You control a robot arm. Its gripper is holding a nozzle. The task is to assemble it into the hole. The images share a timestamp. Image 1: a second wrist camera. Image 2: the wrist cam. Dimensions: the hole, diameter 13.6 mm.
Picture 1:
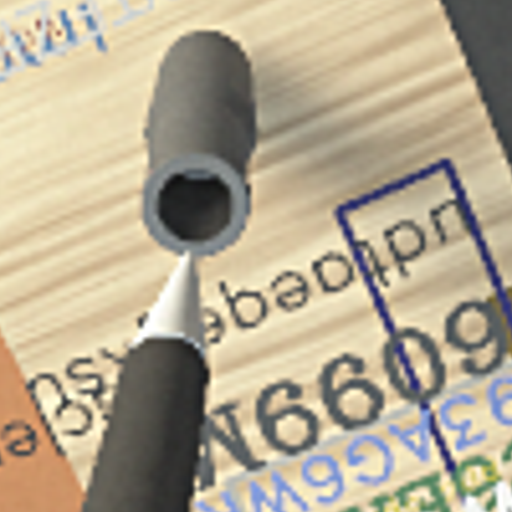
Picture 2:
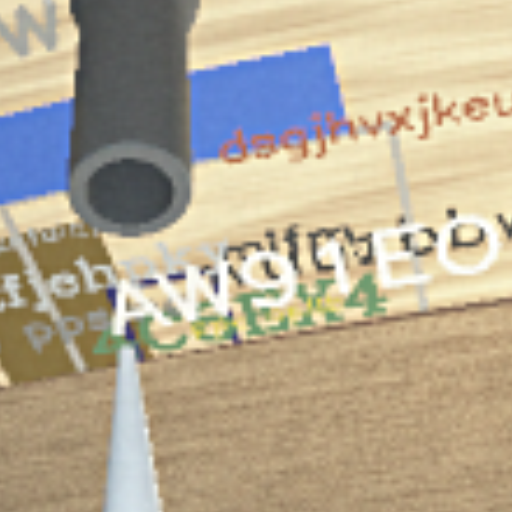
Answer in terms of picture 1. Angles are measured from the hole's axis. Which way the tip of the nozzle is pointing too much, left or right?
It points too much to the right.

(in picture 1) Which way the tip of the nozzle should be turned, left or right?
It should be turned to the left.

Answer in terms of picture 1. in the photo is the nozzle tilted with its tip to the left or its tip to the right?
right
